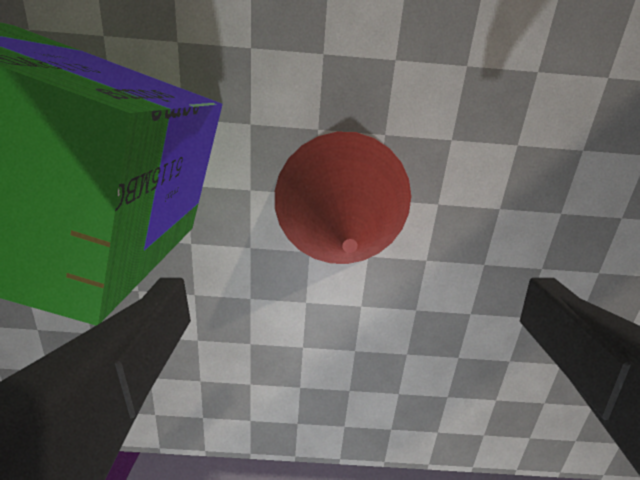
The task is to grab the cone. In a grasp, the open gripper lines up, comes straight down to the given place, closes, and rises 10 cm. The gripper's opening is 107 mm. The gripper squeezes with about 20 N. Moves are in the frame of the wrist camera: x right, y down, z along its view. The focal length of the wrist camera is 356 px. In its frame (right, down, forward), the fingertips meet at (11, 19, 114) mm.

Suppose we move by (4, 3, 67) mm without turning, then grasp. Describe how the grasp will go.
The fingers miss it, and close on air.

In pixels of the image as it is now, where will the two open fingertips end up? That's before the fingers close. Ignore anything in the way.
(244, 284) and (455, 284)

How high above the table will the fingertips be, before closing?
44 mm
